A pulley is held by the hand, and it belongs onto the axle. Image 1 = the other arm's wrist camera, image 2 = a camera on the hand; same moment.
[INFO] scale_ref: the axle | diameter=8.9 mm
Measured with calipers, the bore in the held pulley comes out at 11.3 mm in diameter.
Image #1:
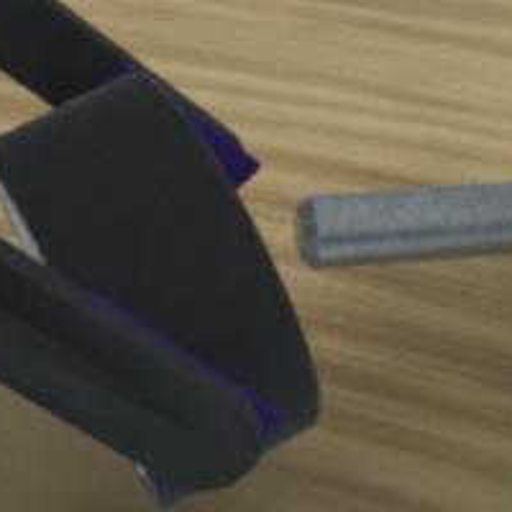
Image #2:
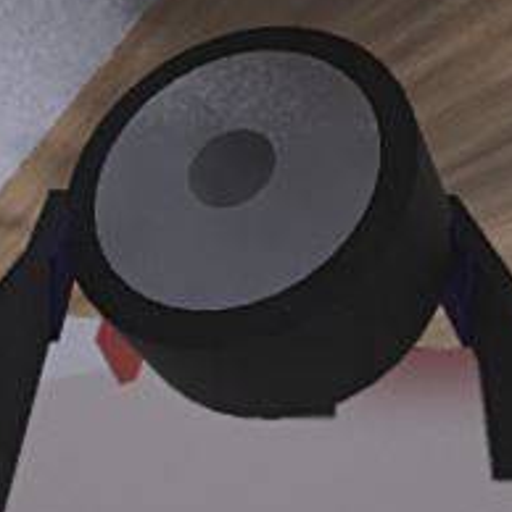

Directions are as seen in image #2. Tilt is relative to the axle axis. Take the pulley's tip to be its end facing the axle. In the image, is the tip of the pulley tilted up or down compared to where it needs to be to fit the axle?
down
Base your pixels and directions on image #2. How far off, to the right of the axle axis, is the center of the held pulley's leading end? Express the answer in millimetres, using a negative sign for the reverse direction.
-2.1
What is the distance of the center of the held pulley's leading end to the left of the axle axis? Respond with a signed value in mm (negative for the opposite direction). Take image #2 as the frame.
2.1
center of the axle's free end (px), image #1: [297, 233]
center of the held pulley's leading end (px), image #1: [222, 246]
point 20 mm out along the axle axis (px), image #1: [130, 246]
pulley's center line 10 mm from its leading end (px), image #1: [146, 286]
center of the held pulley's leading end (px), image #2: [283, 249]
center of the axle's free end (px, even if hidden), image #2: [299, 262]
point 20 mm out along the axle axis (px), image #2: [297, 224]
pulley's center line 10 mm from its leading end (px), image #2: [258, 210]
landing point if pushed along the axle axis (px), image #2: [285, 265]
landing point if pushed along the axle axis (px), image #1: [301, 240]
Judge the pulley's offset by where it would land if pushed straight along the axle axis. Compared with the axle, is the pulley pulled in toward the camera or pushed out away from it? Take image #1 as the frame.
Pulled in
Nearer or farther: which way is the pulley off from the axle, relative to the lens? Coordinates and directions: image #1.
Nearer
